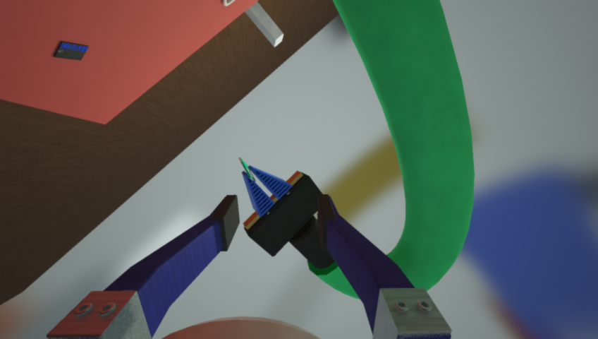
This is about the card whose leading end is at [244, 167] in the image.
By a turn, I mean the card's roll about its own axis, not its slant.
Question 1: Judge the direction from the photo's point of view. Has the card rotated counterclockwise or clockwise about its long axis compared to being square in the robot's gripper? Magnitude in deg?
Clockwise, 15 degrees
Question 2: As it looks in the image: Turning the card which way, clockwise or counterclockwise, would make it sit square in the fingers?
Counterclockwise
